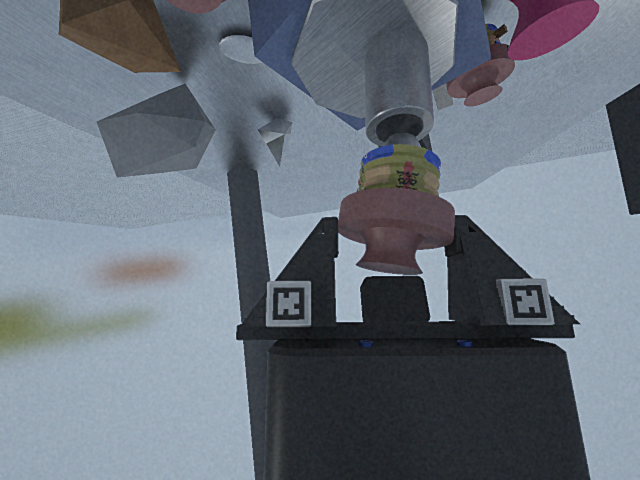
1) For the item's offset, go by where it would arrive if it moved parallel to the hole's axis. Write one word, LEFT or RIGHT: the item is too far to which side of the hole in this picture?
RIGHT
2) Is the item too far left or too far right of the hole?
right
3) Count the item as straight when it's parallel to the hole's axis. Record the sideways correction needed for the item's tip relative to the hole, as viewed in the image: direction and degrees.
Left, 7.6°
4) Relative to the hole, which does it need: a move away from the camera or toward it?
toward
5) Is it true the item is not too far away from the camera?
No
